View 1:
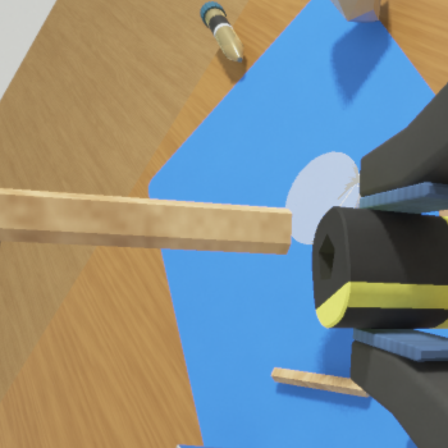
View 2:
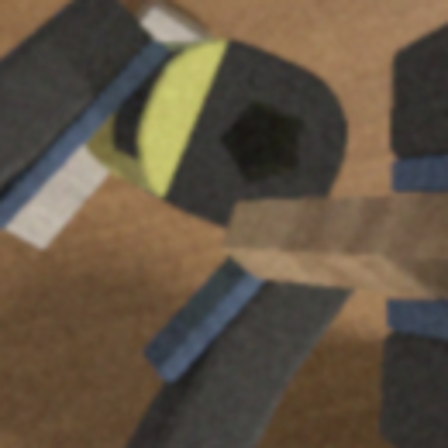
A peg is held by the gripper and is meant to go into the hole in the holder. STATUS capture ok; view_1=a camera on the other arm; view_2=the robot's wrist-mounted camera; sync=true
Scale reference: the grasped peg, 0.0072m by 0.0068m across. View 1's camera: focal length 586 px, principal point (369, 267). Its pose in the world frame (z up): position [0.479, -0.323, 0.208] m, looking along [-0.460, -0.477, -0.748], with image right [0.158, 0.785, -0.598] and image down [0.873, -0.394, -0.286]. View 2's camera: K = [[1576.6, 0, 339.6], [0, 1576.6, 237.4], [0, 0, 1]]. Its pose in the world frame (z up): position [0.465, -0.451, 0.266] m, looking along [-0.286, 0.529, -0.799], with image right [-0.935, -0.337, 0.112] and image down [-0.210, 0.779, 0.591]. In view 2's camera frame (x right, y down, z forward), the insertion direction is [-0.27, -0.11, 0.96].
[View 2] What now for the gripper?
Tilt the peg's rear end 5° to the left and 6° toward the bottom of the picture, pivoting on its leading end. Turn it 18° clockwise, as seen from its rear end. Shift the peg 0.3 cm to the right and 0.8 cm toward the top of the picture. Then slide it straight in.
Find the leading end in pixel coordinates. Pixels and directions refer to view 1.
(288, 230)
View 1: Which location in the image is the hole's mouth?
(326, 258)
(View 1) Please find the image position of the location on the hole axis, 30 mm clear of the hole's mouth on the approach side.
(136, 248)
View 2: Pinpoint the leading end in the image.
(258, 236)
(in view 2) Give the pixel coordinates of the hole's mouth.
(264, 142)
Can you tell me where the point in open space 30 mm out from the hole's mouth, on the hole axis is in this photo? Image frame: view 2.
(349, 162)
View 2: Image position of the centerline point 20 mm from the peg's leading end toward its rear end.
(335, 238)
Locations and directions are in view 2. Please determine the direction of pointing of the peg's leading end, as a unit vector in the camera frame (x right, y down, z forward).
[-0.35, -0.01, 0.94]
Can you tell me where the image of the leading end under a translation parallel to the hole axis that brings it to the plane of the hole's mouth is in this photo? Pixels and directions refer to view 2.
(238, 226)
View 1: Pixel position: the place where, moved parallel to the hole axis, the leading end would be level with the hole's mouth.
(343, 234)
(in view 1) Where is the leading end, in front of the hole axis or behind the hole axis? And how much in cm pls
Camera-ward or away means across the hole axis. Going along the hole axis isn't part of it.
0.7 cm in front
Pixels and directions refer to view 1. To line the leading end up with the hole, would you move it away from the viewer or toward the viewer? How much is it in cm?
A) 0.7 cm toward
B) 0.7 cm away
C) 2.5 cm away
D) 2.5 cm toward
B
